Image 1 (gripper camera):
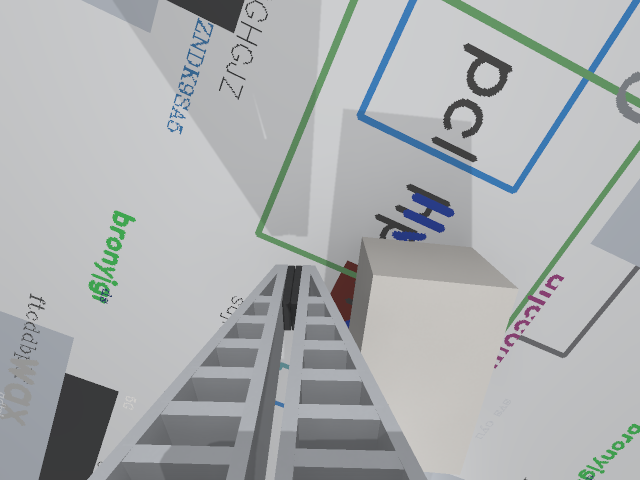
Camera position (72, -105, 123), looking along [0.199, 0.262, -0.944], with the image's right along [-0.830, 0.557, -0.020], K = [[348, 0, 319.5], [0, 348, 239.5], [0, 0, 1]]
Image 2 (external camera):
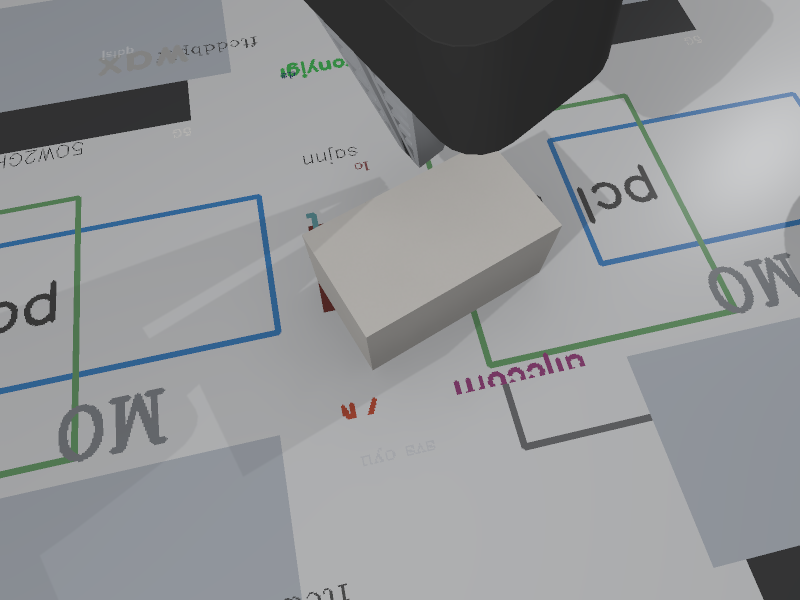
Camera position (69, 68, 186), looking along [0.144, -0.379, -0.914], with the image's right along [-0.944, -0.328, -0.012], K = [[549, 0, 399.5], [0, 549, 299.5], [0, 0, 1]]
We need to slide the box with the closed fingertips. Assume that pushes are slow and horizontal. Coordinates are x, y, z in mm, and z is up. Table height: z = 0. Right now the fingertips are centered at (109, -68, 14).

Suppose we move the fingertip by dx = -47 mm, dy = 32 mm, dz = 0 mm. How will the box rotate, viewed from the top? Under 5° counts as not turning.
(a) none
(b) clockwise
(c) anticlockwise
b

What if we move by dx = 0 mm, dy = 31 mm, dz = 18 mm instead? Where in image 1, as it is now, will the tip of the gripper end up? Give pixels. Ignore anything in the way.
(346, 376)

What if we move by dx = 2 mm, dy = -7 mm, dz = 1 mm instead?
(279, 266)
